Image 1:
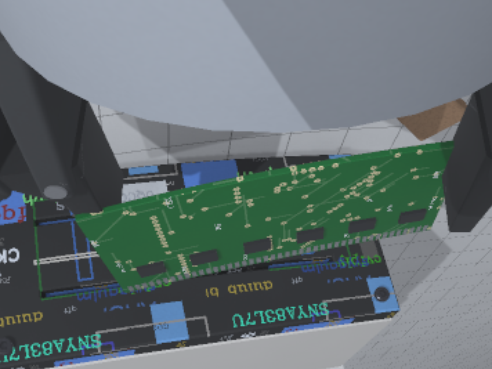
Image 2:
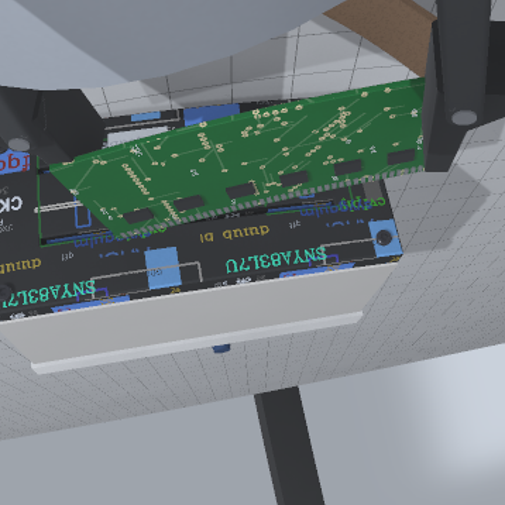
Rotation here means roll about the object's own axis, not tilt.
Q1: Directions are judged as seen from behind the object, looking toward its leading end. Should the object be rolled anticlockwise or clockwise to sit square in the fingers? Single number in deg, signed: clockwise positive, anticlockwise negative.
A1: 11
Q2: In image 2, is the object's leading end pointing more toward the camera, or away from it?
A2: Away
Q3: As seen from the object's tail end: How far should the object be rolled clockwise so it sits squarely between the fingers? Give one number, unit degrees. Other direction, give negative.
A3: 11
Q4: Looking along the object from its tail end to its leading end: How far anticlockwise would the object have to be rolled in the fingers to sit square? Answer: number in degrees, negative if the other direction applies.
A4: -11
